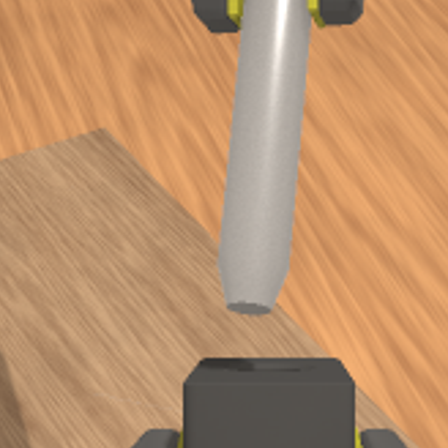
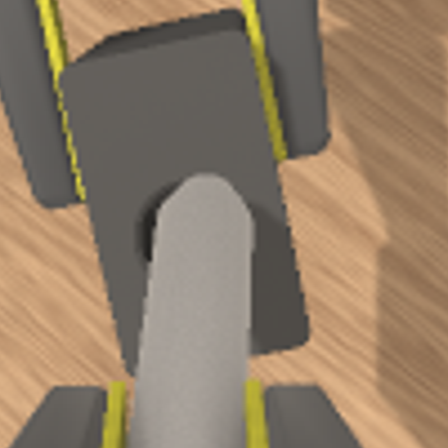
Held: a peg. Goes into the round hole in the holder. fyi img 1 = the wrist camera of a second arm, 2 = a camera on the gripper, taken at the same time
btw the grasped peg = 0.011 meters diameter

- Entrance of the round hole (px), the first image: [269, 367]
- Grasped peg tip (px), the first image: [249, 308]
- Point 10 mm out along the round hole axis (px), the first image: [269, 304]
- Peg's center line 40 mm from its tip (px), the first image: [272, 65]
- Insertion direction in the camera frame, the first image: [0.00, 0.99, 0.15]
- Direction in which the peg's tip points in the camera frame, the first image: [-0.09, 0.98, -0.16]
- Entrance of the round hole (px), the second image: [192, 237]
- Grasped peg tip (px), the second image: [206, 200]
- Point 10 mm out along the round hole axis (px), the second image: [191, 251]
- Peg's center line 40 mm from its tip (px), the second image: [192, 383]
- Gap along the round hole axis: 9.5 mm
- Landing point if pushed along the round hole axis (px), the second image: [207, 189]
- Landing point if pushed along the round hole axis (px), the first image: [249, 370]

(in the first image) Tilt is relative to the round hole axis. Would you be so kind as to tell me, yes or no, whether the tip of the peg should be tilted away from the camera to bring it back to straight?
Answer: Yes

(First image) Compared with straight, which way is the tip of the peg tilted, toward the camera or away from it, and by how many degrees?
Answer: Toward the camera, 18°

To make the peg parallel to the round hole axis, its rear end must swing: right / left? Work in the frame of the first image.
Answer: Left

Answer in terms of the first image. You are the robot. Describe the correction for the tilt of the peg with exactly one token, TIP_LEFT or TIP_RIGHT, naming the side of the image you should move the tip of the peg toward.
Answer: TIP_RIGHT

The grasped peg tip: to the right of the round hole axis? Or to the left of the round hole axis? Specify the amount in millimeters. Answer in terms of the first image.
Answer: Left, 3.2 mm

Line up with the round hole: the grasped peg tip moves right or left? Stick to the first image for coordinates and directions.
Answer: Right

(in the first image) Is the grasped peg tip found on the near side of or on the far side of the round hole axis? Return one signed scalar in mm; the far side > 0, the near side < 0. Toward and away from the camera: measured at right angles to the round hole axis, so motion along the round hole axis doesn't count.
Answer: -5.5

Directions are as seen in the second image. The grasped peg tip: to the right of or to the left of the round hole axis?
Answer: Right

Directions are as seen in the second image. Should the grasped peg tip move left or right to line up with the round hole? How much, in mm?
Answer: Left, 1.8 mm
